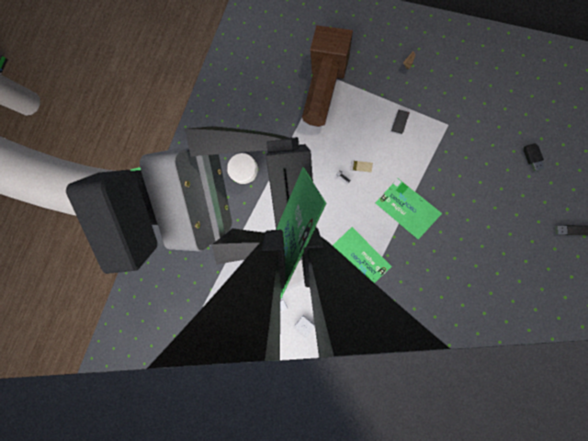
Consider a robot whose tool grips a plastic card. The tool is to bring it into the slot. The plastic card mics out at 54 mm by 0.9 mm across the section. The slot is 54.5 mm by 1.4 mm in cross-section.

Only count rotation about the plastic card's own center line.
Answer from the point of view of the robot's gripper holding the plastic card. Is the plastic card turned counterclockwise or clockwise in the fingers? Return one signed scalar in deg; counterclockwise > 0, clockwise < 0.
-26
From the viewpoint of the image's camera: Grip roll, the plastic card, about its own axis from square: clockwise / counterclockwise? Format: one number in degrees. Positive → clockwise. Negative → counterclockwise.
26
